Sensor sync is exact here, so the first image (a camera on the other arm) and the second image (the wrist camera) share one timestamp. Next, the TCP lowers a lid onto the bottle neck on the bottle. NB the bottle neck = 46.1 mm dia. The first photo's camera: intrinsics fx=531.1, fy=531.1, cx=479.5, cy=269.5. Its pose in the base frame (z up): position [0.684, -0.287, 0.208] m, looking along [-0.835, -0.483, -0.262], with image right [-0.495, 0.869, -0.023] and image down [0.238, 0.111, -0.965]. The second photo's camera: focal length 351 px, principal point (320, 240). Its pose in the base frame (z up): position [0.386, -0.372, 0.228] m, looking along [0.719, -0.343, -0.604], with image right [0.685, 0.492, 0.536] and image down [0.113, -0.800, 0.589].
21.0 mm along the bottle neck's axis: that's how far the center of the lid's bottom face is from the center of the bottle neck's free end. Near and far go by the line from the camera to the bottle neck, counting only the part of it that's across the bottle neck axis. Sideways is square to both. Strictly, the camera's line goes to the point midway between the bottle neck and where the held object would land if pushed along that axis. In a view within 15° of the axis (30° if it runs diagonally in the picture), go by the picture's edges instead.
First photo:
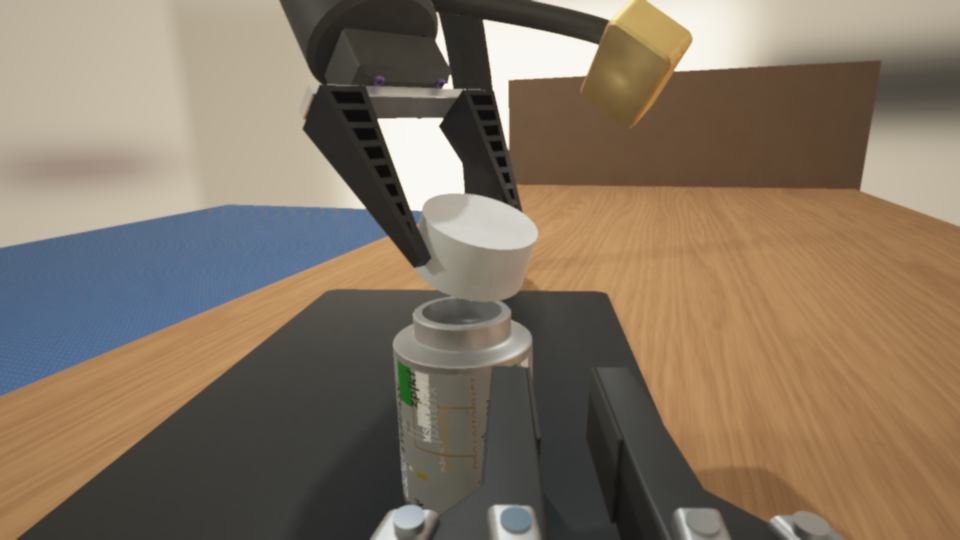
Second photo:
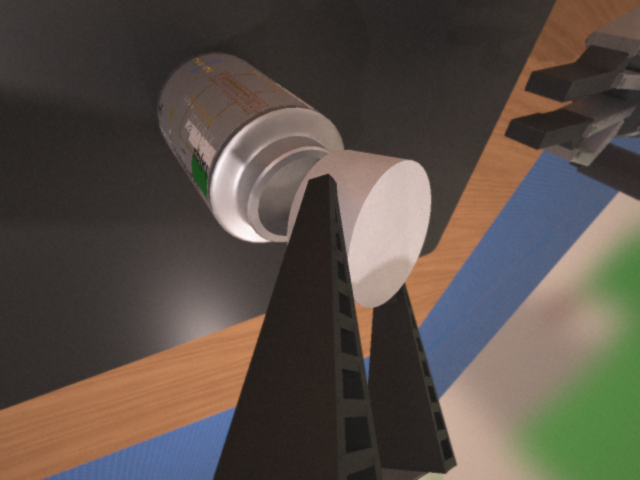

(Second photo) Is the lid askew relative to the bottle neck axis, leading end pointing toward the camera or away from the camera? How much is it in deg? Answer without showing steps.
Away, 1.8°
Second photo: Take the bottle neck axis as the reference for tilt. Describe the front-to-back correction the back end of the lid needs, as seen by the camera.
Leaning away from the camera
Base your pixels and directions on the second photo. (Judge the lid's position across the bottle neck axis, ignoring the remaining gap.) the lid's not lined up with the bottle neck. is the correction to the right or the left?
to the left
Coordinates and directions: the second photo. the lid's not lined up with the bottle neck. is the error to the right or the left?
to the right
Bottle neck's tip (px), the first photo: (462, 310)
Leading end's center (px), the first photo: (467, 269)
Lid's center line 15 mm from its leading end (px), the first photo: (475, 240)
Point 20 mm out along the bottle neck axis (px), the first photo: (460, 269)
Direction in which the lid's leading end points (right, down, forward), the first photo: [-0.23, 0.84, 0.50]
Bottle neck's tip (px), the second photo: (299, 199)
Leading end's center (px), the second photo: (335, 218)
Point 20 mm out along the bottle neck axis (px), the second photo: (325, 226)
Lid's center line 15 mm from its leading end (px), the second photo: (368, 228)
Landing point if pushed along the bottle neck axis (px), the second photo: (307, 190)
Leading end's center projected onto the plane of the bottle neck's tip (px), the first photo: (469, 312)
